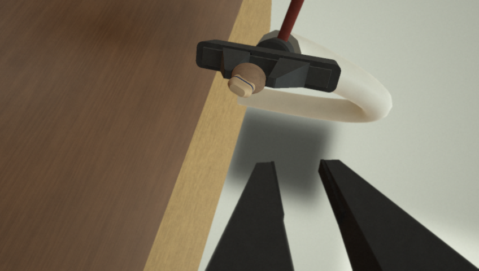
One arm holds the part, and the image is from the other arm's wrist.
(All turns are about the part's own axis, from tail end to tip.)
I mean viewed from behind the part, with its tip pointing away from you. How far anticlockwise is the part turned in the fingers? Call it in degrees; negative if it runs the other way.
21
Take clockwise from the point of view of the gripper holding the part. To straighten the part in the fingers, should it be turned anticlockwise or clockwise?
clockwise
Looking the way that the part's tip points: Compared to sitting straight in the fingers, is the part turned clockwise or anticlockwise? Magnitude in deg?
anticlockwise, 21 deg
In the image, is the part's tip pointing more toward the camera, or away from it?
toward
